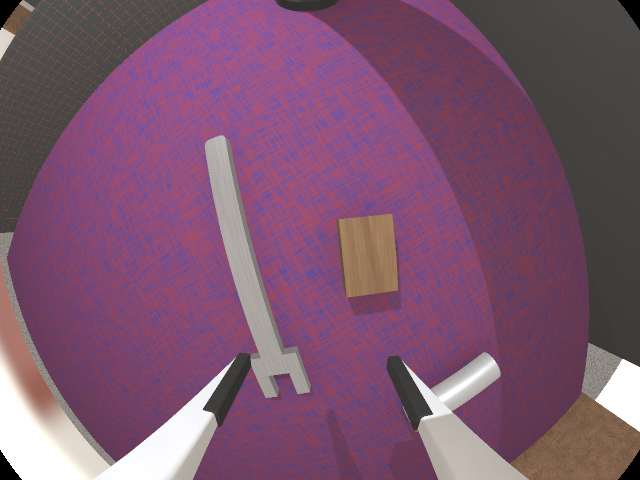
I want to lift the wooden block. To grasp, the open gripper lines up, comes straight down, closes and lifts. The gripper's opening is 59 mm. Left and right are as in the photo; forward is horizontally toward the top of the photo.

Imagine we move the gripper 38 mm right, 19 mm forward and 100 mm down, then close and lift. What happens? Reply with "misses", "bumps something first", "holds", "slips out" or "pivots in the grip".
holds
